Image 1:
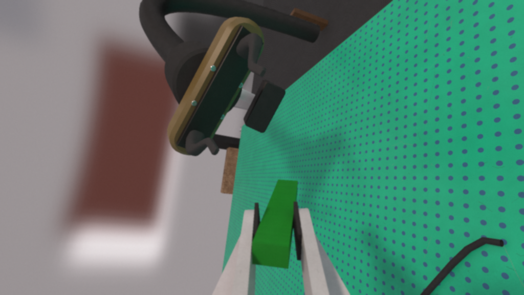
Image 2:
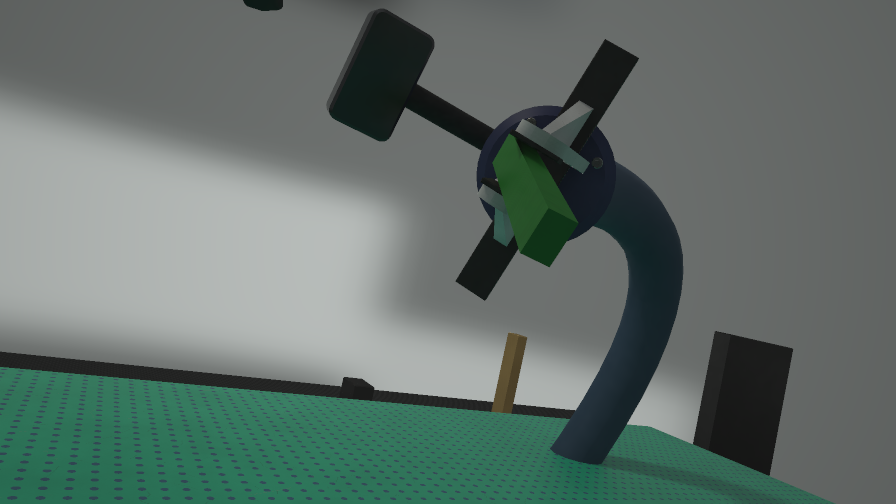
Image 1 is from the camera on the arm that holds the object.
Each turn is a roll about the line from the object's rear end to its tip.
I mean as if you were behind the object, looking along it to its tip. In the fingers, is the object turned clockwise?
yes
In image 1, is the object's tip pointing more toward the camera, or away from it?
away
